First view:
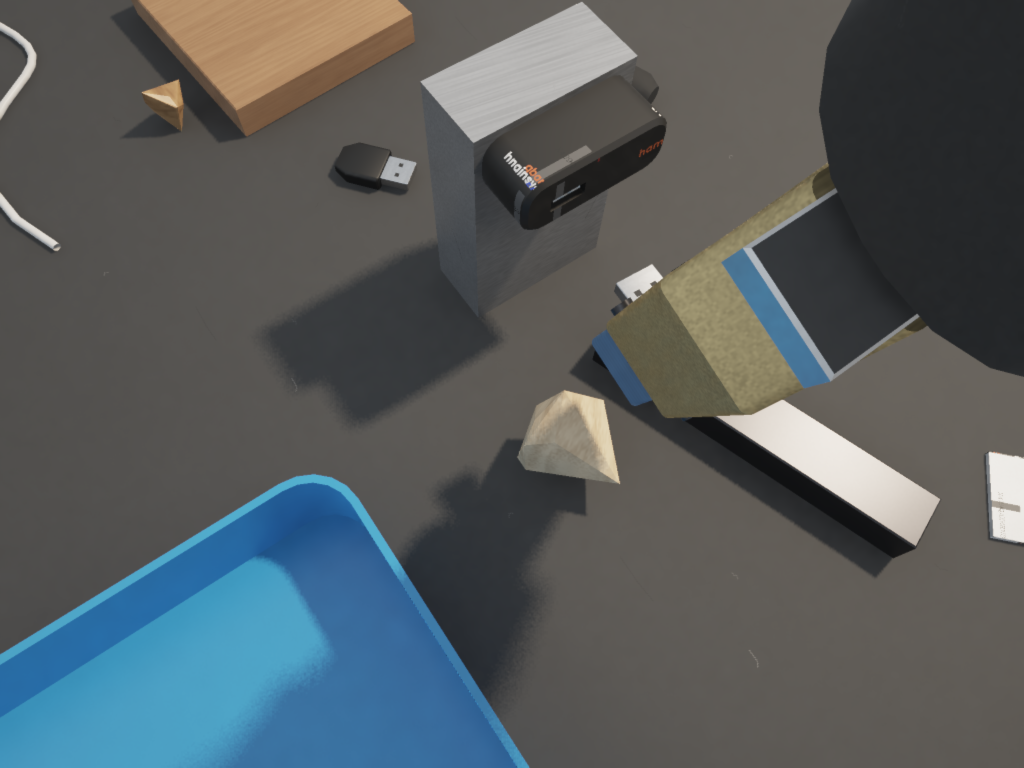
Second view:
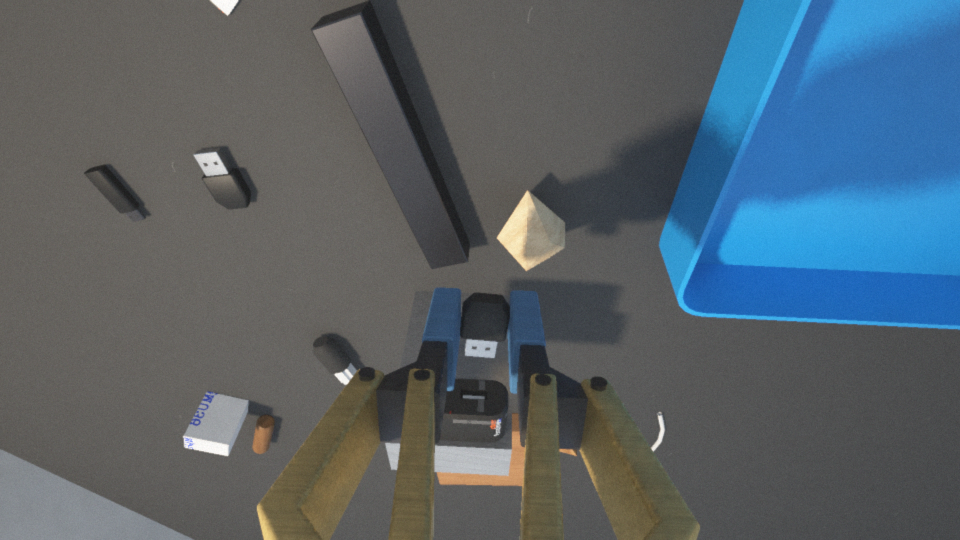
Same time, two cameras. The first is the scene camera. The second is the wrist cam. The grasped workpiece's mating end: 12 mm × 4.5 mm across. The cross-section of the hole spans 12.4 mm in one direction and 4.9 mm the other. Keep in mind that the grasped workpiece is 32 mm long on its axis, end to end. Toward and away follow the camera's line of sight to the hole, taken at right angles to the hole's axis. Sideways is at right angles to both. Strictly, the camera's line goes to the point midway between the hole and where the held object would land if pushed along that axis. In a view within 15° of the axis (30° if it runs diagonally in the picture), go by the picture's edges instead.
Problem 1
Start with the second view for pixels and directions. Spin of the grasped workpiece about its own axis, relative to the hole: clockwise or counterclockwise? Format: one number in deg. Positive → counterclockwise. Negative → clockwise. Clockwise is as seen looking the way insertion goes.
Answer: 0.6
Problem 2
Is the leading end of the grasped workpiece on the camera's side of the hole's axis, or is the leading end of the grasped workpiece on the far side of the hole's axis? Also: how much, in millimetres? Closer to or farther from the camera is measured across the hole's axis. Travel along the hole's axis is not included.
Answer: Camera's side, 1.1 mm
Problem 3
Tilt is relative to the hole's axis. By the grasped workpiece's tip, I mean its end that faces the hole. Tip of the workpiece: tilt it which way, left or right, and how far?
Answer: 4.2° to the right
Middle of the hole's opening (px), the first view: [568, 197]
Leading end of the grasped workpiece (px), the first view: [632, 277]
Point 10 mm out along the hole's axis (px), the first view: [589, 221]
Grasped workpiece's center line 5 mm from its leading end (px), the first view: [643, 291]
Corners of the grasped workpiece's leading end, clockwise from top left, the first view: [615, 282], [652, 263], [649, 272], [613, 291]
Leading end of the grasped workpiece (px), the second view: [479, 352]
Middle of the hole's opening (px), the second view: [473, 394]
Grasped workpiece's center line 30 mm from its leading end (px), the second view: [487, 301]
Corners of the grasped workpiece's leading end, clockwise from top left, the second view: [465, 346], [494, 349], [494, 358], [464, 355]
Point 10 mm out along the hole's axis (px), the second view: [474, 381]
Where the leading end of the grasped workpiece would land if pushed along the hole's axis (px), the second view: [478, 396]
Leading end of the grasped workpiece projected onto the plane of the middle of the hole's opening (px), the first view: [562, 198]
